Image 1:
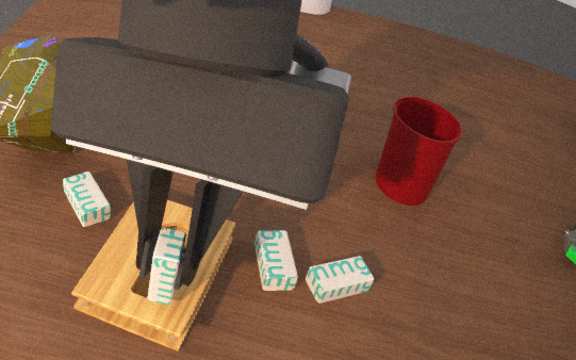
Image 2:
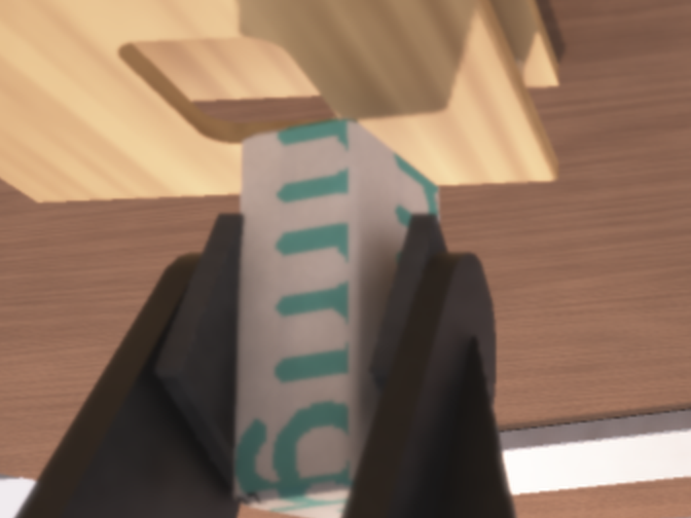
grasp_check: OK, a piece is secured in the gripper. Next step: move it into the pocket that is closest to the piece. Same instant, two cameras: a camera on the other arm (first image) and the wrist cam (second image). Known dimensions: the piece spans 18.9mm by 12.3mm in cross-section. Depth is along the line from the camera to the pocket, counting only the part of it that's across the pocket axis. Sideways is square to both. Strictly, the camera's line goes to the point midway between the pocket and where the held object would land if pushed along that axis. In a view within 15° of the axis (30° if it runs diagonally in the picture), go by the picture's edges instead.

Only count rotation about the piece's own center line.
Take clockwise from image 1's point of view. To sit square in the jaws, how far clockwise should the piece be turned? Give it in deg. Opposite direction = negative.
+11
